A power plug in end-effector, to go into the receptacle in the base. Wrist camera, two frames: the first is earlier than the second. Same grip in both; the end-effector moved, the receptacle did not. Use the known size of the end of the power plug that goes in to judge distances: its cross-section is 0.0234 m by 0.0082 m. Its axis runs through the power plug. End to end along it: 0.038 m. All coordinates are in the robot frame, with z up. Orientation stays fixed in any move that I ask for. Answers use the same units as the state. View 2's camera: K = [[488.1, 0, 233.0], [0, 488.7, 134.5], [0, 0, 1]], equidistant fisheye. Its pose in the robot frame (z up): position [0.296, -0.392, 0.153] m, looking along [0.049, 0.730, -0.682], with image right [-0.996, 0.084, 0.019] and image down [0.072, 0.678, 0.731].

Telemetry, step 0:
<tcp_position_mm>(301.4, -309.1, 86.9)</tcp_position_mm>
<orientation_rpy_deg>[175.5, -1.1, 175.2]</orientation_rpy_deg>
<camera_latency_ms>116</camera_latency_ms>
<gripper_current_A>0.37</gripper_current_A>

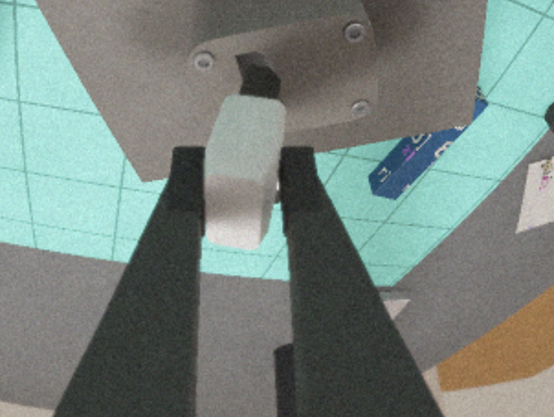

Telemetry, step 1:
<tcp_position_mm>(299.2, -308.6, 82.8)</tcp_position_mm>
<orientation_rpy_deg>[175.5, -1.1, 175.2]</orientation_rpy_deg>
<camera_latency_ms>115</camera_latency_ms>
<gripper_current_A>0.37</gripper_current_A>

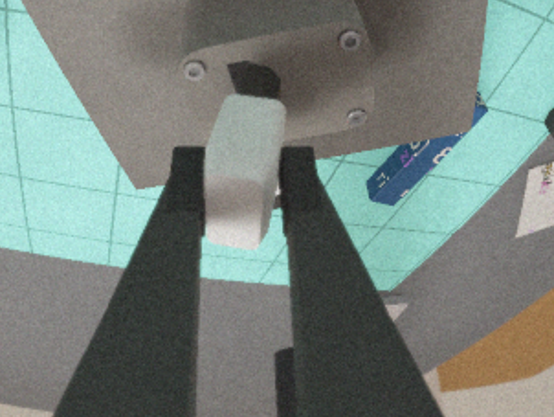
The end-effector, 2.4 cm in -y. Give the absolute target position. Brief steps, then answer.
Now at (299.2, -308.6, 82.8)
Move by (0.0, -24.0, 0.0)
x: 299.2 + 0.0 = 299.2
y: -308.6 - 24.0 = -332.6
z: 82.8 + 0.0 = 82.8
Answer: (299.2, -332.6, 82.8)

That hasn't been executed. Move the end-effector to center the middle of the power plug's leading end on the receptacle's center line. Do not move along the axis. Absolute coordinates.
(301.4, -307.9, 82.8)

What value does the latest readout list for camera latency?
115 ms
